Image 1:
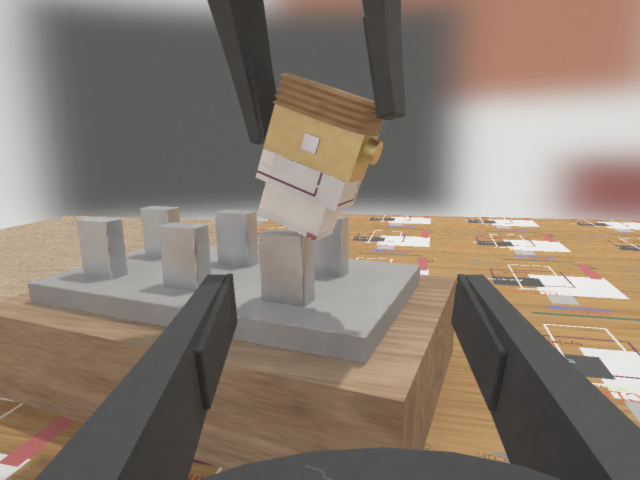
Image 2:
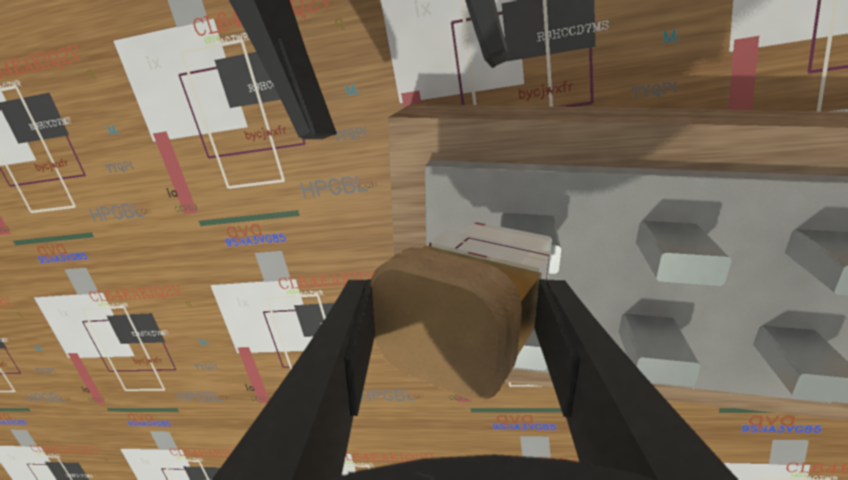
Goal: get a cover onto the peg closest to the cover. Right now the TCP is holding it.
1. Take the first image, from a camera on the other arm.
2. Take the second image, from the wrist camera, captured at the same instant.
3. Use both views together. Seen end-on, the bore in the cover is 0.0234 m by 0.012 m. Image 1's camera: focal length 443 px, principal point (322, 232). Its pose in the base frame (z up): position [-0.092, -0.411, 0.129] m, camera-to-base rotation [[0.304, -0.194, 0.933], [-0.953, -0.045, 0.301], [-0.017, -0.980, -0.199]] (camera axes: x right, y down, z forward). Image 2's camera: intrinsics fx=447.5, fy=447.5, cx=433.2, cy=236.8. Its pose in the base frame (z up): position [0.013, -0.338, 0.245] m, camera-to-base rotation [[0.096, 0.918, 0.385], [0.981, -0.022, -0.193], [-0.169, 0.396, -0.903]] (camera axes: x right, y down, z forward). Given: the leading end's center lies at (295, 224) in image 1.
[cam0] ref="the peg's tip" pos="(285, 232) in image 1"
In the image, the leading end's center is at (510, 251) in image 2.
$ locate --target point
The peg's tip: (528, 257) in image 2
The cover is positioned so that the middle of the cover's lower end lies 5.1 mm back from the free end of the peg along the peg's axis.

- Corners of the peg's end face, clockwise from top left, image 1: (257, 233), (269, 228), (314, 231), (303, 236)
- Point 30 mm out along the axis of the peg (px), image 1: (283, 165)
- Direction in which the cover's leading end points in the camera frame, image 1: [-0.30, 0.90, 0.32]
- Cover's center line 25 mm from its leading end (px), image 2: (481, 280)
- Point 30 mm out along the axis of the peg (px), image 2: (530, 299)
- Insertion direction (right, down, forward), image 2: [0.17, -0.40, 0.90]
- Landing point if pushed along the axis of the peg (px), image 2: (510, 245)
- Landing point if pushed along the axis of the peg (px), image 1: (295, 235)
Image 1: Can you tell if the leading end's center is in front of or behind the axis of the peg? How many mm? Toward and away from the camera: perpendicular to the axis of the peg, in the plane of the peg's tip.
7.3 mm in front
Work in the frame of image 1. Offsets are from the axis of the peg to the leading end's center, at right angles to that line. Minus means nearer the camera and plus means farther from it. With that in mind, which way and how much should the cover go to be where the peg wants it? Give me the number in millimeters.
+7.3 mm
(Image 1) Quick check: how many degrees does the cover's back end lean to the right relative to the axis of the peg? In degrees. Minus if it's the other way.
18
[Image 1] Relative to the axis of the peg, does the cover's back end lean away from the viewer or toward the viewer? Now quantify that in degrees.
9° toward
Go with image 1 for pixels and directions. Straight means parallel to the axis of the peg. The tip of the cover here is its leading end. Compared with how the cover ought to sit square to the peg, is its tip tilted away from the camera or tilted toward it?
Away from the camera
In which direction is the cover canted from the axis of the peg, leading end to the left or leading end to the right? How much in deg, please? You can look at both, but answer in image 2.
20° right
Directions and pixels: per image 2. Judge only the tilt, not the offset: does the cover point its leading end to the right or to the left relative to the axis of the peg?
Right
